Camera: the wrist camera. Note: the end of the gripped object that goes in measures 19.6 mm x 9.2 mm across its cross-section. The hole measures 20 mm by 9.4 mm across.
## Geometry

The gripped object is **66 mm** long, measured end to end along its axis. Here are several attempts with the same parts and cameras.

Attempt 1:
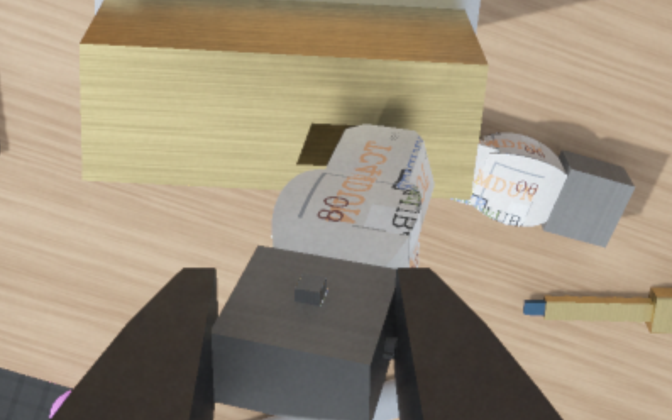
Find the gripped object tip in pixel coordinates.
[389, 141]

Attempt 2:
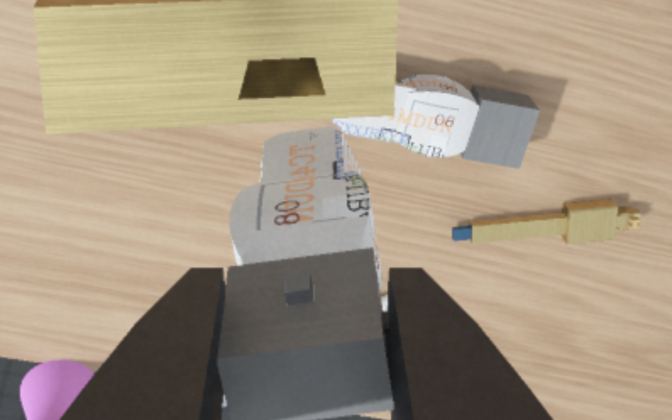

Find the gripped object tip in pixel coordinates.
[306, 143]

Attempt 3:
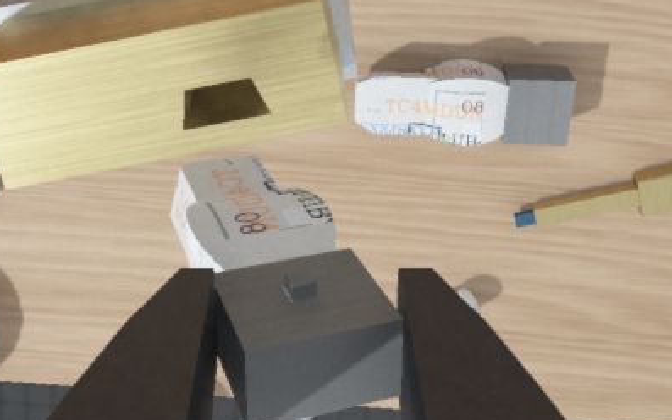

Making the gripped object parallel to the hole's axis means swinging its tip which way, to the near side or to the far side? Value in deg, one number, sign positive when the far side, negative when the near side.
-9

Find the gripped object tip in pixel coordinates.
[213, 172]

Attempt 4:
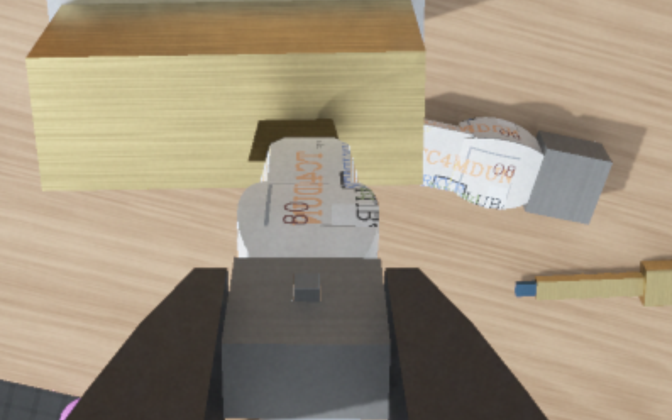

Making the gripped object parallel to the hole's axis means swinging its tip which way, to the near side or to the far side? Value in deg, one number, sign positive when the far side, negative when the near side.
-2

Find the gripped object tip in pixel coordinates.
[309, 152]

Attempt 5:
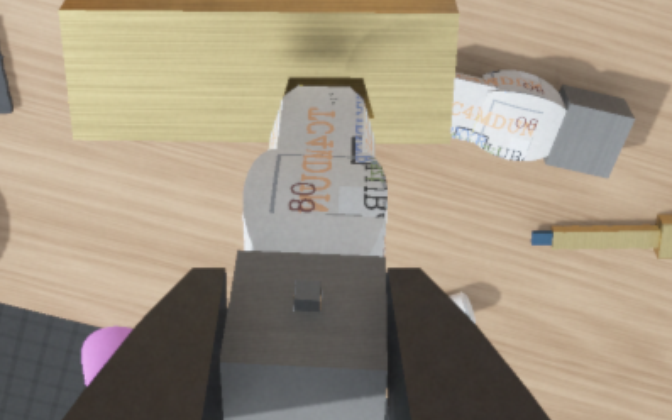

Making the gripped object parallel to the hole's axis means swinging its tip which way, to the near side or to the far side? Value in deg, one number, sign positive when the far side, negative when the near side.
6

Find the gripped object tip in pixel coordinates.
[324, 99]

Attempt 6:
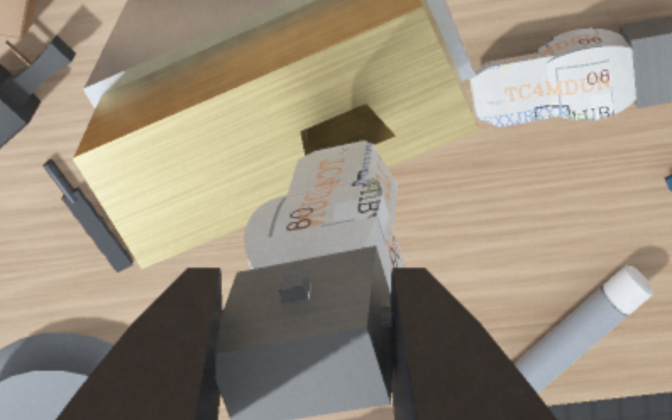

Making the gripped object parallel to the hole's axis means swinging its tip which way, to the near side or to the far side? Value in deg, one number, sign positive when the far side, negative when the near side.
-4

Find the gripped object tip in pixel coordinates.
[344, 159]

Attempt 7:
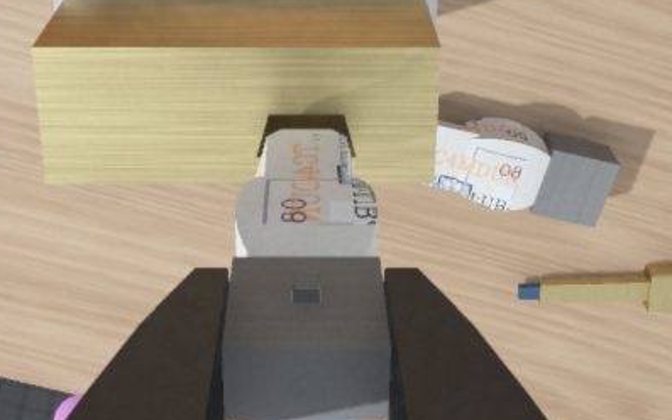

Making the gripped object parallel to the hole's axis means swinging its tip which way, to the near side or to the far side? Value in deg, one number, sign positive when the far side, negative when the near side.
0

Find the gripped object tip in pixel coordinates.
[306, 143]
